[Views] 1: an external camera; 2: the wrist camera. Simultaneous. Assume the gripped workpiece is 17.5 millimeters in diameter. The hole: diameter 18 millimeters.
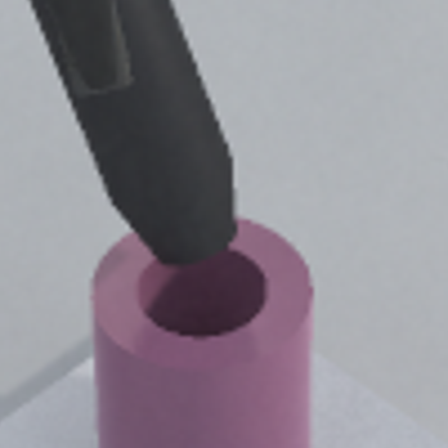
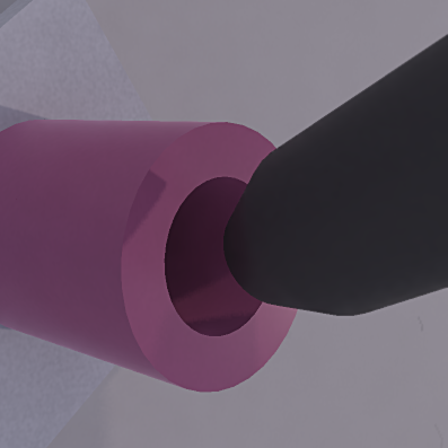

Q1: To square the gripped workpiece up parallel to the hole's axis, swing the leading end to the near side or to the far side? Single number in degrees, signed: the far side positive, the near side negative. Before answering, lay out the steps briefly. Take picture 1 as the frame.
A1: If it were straight, the gripped workpiece would be seen about 46° from end-on
It's seen about 69° from end-on
Its tail end leans 69 - 46 = 23° to the far side, so its leading end points to the near side
Answer: 23

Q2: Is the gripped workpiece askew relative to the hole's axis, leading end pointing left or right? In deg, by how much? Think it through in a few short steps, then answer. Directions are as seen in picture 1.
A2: Leading end at (197, 245)
20 mm back along its center line: (146, 116)
If it were straight, that would be at (195, 137)
The difference has a component of 48.8 px left
At about 7.54 px/mm, that's 48.8 / 7.54 = 6.5 mm
Its tail end leans asin(6.5 / 20) = 19° that way, so its leading end points right
Answer: right, 19°

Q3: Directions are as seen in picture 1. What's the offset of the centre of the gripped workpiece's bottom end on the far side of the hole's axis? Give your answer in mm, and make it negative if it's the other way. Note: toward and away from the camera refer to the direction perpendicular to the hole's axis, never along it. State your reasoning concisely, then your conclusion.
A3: Picture 1: leading end at (197, 245), hole at (201, 290)
Picture 2: leading end at (271, 252), hole at (222, 256)
Let g be the gap along the axis, d the offset away from picture 1's camera, and s the offset to the right in picture 1
s ≈ -0.4 mm
In picture 1 it looks 6.0 mm out along the axis: 0.71 g + 0.71 d = 6.0
In picture 2 it looks -1.3 mm across the axis (down is positive): -1.0 d - 0.09 s = -1.3
Solving: g = 7.1 mm, d = 1.3 mm
Answer: 1.3
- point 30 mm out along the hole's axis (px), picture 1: (198, 128)
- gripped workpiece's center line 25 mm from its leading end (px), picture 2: (429, 176)
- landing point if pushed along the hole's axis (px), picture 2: (220, 244)
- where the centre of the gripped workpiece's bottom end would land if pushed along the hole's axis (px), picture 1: (198, 283)
